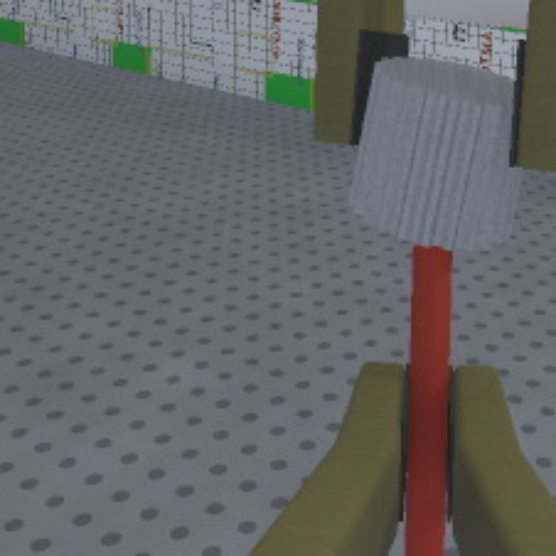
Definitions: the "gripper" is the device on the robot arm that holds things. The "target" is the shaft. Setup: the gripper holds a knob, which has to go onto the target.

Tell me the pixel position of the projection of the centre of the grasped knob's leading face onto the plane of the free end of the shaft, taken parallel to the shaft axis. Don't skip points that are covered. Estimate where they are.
[428, 255]
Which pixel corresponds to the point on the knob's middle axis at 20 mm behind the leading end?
[452, 100]
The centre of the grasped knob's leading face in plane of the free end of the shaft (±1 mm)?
no
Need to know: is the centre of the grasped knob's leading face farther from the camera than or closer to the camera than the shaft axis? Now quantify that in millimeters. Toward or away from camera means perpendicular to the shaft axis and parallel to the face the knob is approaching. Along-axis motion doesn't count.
closer, 4 mm
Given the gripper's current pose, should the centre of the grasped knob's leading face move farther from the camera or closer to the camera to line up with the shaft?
farther
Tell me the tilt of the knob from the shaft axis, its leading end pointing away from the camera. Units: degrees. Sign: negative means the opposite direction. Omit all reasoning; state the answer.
6.6
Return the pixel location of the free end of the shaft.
[432, 248]
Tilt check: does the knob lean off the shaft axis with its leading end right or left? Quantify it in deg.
left, 9.8 degrees
